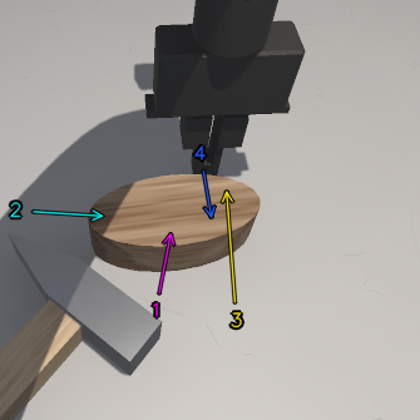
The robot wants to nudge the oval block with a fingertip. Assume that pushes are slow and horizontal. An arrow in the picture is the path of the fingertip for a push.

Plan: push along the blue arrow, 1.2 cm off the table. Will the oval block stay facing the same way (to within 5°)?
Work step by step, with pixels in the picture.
The push goes from (203, 170) to (211, 216).
In the picture, it goes mostly down.
The center of mass is at (173, 222). Projected to the push's height, it's at (172, 226).
The push's line passes right of the center of mass.
Pushing down, right of the center of mass, turns it clockwise.
Answer: No.
